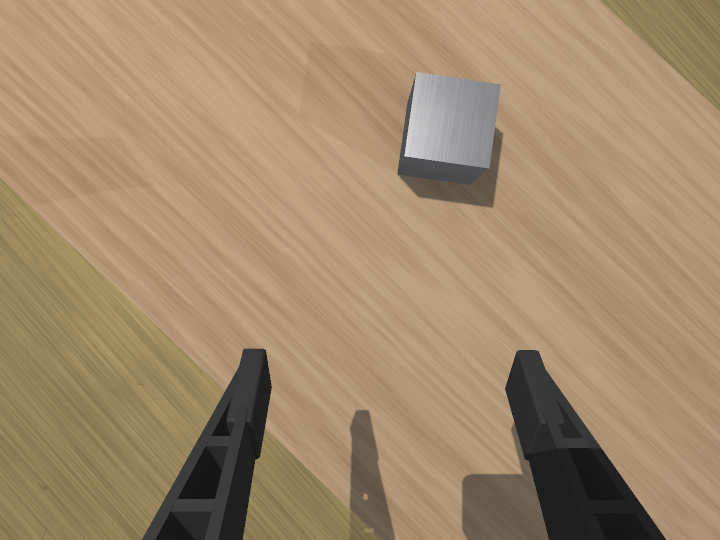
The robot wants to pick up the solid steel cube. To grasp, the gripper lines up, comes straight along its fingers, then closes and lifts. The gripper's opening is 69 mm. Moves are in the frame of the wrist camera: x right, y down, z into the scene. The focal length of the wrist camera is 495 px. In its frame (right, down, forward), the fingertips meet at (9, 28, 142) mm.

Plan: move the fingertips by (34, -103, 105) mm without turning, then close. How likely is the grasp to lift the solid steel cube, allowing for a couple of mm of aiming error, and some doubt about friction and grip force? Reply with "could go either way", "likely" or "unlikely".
likely
